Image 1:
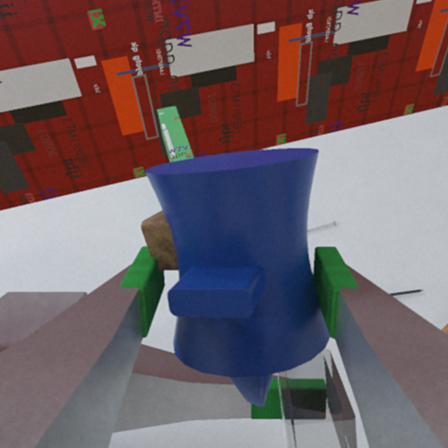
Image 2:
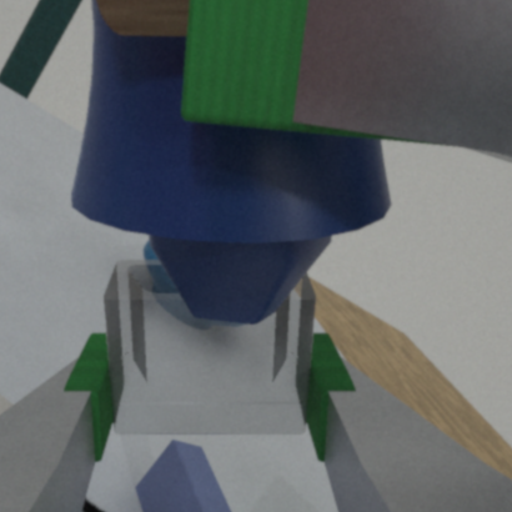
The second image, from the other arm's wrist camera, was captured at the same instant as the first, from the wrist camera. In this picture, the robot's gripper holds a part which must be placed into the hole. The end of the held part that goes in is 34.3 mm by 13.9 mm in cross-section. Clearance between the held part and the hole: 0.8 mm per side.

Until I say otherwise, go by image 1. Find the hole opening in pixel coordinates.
(310, 382)

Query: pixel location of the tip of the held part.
(258, 391)

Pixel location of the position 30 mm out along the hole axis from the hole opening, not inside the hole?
(303, 302)

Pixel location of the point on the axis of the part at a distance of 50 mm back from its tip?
(242, 252)

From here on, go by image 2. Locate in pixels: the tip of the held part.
(227, 313)

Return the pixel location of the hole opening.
(209, 278)

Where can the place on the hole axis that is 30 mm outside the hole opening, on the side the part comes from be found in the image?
(209, 133)

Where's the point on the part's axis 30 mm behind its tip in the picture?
(231, 148)

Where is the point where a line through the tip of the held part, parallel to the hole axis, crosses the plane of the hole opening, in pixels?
(227, 316)

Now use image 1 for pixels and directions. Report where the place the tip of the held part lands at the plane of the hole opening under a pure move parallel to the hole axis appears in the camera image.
(258, 392)

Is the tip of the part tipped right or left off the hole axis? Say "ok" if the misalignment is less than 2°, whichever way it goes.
ok

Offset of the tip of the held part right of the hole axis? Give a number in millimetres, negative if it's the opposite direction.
-18.1

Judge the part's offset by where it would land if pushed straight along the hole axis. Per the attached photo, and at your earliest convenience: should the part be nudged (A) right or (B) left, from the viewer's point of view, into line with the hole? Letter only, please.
A

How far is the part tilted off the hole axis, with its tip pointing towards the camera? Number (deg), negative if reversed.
0

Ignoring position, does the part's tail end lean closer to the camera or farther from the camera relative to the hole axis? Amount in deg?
0°

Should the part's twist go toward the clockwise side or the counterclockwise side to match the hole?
counterclockwise

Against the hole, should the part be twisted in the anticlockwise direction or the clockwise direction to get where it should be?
anticlockwise

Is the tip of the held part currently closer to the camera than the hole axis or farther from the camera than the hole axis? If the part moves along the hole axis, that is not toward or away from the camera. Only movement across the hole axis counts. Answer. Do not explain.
Closer

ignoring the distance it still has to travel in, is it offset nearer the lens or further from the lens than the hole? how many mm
nearer the lens, 3.9 mm
